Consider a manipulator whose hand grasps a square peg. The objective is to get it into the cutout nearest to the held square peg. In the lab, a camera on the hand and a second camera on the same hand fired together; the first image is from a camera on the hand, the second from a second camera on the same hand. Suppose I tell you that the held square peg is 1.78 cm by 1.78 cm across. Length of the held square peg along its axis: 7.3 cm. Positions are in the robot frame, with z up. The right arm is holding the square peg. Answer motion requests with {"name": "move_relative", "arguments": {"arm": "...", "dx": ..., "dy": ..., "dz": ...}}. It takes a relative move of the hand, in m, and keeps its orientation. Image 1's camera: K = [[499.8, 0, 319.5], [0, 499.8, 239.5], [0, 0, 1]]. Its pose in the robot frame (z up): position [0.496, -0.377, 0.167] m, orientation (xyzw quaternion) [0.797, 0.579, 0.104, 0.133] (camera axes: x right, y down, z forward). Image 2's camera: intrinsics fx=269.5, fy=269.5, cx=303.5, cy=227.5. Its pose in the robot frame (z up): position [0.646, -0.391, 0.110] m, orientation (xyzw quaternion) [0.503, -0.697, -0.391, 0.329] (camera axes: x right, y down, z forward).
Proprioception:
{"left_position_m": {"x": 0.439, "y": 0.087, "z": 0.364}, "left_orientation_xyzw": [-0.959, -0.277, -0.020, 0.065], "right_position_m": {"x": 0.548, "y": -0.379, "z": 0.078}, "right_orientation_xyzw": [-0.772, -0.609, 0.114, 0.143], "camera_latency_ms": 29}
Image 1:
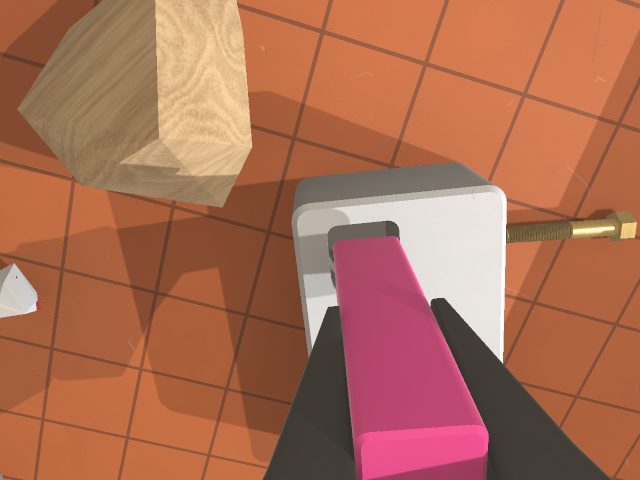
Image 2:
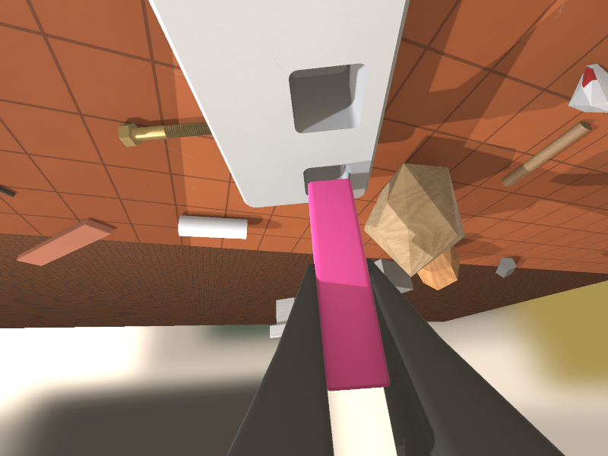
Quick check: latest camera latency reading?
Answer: 29 ms
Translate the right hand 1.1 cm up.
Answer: {"name": "move_relative", "arguments": {"arm": "right", "dx": 0.000, "dy": 0.000, "dz": 0.011}}
